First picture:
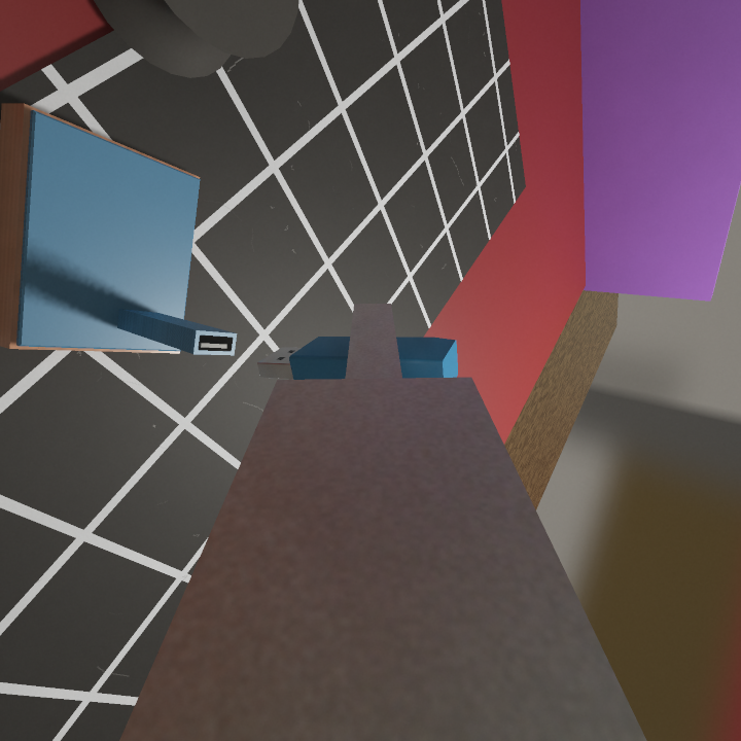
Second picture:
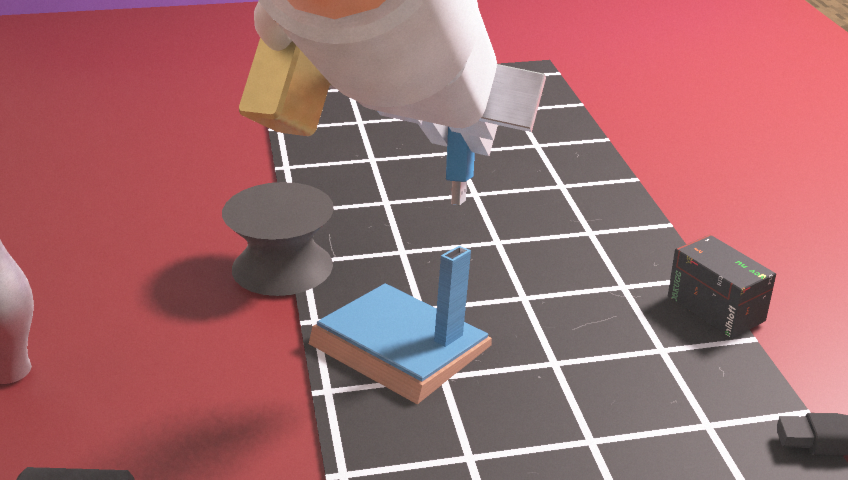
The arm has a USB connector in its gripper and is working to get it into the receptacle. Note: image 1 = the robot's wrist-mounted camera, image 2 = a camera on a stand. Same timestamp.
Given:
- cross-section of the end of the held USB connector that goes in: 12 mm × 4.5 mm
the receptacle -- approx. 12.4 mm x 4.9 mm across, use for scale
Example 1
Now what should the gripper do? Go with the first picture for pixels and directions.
Swing the USB connector's rear end 12 degrees toward the bottom of the picture and 8 degrees nearer to the camera, pivoting on its tip. Twist it 22 degrees clockwise, as seen from its rear end. Move the USB connector 2 mm further from the camera. Then push it straight in.
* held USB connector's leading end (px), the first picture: (271, 361)
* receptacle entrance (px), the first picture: (216, 343)
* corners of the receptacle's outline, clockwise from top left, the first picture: (199, 334), (233, 337), (231, 351), (197, 350)
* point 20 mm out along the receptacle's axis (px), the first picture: (255, 355)
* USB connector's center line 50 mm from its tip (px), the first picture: (445, 367)
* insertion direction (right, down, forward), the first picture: [-0.80, -0.22, 0.55]
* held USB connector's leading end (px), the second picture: (458, 202)
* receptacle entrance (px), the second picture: (456, 253)
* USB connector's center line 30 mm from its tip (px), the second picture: (461, 142)
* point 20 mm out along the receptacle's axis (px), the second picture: (459, 217)
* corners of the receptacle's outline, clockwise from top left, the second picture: (444, 255), (459, 247), (467, 250), (452, 259)
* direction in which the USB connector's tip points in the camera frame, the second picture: [-0.04, 0.97, 0.24]
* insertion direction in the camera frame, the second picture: [-0.06, 0.88, 0.48]
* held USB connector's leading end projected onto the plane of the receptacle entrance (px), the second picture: (453, 254)
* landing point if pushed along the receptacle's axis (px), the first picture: (211, 343)
